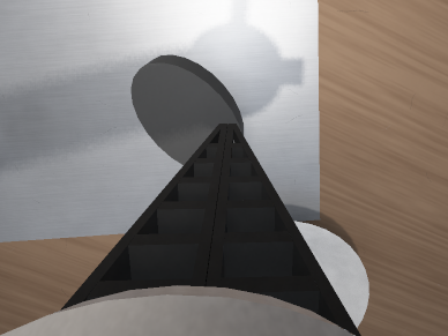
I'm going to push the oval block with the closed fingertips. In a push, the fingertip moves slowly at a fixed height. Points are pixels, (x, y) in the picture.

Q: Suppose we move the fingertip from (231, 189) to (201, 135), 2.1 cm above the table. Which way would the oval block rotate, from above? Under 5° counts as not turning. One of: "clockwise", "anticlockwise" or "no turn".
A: no turn
